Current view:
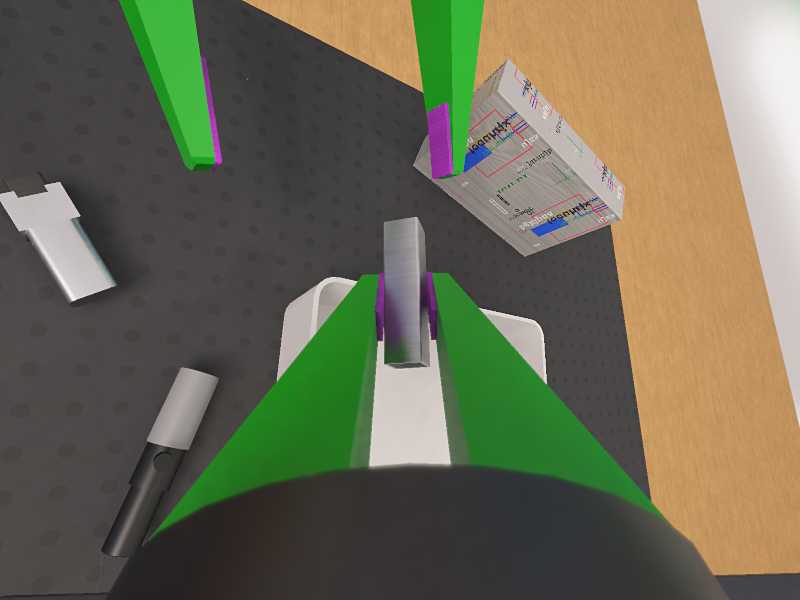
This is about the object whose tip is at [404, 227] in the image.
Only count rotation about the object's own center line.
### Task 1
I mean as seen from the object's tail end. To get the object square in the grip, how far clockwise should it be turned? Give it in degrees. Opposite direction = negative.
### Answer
15
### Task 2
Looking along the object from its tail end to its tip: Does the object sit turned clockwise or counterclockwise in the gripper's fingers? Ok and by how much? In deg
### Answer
15 degrees counterclockwise
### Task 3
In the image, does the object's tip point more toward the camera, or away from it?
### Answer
away
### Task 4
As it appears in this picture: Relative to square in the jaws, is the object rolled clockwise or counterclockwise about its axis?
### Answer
counterclockwise
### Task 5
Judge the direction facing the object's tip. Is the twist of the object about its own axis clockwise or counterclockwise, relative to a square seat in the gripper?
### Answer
clockwise
